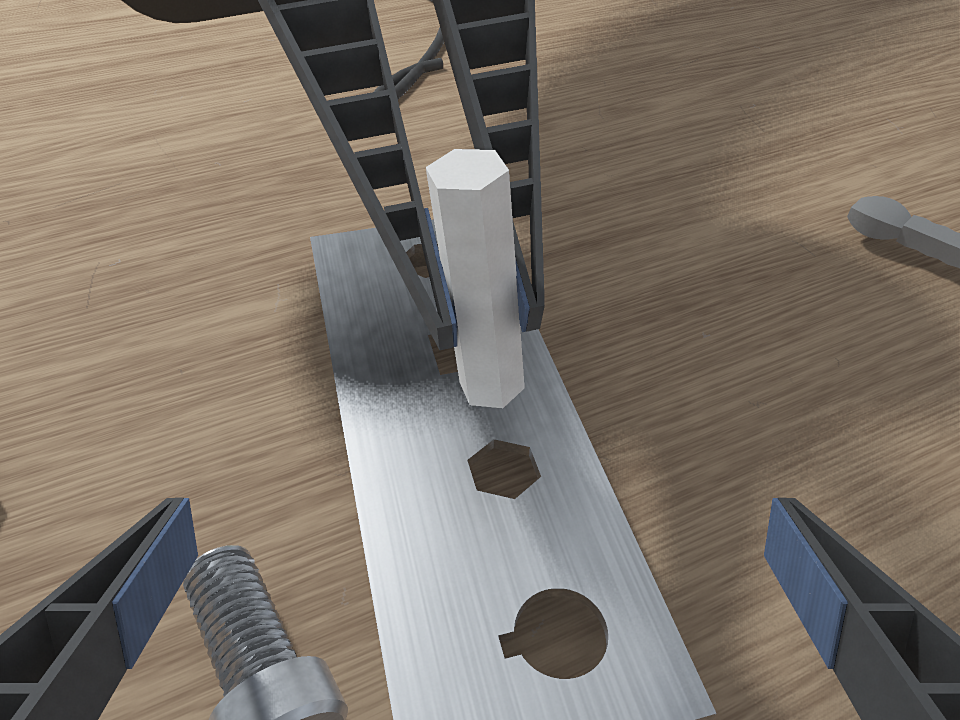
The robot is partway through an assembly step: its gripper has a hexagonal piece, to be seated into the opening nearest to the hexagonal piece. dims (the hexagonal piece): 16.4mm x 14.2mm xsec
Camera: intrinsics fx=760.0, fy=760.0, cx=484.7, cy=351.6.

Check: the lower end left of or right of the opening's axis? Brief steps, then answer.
Lower end at [491, 385], opening at [503, 468]
Gap along the axis ≈ 15.7 mm
Pushed straight in, it lands at [490, 426]
Its miss has a component of 14.7 px left
Scale that way ≈ 3.92 px/mm
Offset = 14.7 / 3.92 = 3.8 mm
Final answer: left

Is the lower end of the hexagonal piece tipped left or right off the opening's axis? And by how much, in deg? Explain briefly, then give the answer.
Lower end at [491, 385]
50 mm back along its center line: [472, 216]
If it were straight, that would be at [496, 215]
The difference has a component of 24.1 px left
At about 4.97 px/mm, that's 24.1 / 4.97 = 4.8 mm
Its top leans asin(4.8 / 50) = 6° that way, so its lower end points right
Final answer: 6° right

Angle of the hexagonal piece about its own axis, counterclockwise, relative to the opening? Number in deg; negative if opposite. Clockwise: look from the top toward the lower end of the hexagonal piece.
4

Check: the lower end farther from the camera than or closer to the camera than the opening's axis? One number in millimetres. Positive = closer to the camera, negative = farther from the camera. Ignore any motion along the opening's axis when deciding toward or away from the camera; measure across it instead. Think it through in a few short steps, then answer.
Lower end at [491, 385], opening at [503, 468]
Gap along the axis ≈ 15.7 mm
Pushed straight in, it lands at [490, 426]
Its miss has a component of 41.5 px farther from the camera
Scale that way ≈ 3.09 px/mm
Offset = 41.5 / 3.09 = 13.4 mm
Final answer: -13.4

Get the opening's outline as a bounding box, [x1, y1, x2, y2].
[468, 440, 539, 498]

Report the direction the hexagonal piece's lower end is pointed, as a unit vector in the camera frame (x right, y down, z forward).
[0.08, 0.71, 0.70]

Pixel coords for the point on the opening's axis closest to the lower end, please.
[505, 427]
